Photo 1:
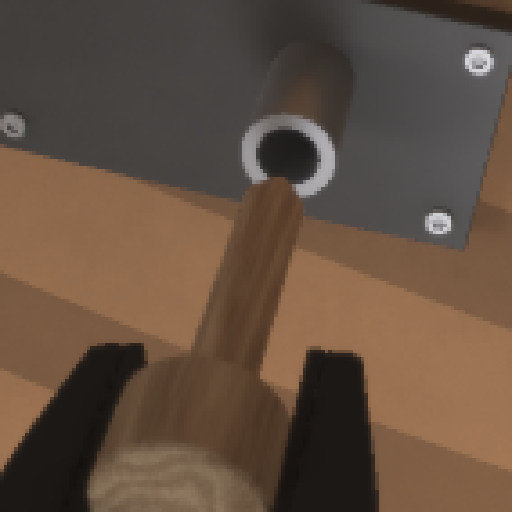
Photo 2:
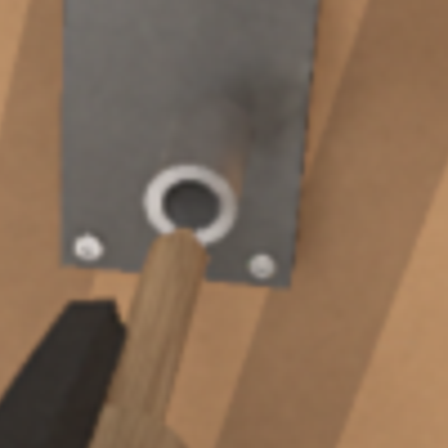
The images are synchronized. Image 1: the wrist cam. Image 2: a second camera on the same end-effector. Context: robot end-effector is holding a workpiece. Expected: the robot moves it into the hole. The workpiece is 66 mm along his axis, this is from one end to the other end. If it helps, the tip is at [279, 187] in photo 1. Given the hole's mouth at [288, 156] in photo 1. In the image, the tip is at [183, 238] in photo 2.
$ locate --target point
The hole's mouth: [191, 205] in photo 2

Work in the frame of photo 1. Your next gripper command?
It's lined up and straight, so guide it straight in.

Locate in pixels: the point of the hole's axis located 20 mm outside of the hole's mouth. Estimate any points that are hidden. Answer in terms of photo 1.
[264, 231]

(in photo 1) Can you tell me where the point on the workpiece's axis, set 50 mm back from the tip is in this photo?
[208, 416]

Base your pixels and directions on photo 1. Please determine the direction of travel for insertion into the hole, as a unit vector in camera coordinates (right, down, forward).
[0.00, -0.42, 0.91]

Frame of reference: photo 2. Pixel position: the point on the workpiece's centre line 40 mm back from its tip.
[131, 409]

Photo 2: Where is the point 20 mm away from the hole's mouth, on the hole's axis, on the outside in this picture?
[168, 276]

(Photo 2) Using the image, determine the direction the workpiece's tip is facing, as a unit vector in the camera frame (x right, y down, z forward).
[0.00, -0.41, 0.91]

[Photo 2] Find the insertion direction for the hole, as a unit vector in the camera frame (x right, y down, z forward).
[0.00, -0.42, 0.91]

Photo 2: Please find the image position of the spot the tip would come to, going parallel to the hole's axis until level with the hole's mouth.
[193, 206]

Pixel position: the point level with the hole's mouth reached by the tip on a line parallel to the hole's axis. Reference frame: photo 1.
[289, 154]
